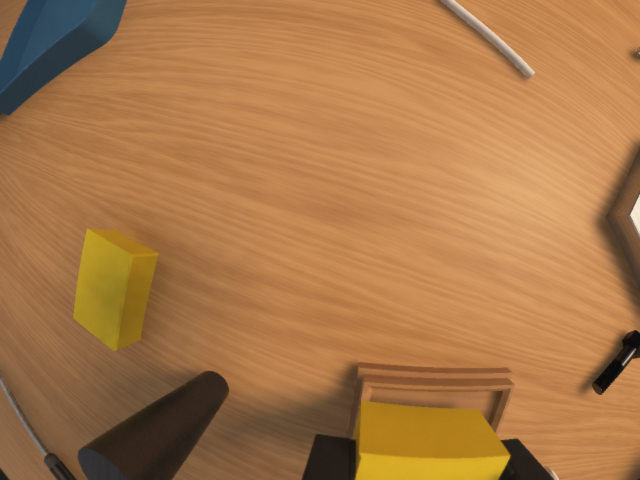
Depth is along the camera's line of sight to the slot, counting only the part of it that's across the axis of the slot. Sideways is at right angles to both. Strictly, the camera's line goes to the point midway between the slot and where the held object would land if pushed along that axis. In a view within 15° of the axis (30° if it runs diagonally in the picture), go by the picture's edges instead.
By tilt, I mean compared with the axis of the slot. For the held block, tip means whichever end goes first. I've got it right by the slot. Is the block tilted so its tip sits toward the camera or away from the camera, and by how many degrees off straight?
Tip away from the camera, 3°

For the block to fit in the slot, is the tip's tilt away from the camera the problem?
Yes

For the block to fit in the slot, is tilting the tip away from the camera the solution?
No

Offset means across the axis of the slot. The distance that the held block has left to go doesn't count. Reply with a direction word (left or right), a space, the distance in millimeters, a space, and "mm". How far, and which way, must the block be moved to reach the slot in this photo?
right 6.3 mm

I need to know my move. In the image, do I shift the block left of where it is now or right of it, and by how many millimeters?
Right of it, 6.3 mm

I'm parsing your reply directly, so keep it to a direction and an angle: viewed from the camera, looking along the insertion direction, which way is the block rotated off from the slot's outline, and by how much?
clockwise 2°

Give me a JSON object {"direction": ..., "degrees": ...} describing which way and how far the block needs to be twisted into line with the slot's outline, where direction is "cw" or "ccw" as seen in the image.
{"direction": "ccw", "degrees": 2}

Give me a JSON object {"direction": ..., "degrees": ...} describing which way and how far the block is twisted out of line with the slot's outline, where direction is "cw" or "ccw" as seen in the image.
{"direction": "cw", "degrees": 2}

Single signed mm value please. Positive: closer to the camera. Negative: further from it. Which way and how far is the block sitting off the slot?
3.5

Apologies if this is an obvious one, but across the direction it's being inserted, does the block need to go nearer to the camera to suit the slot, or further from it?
further
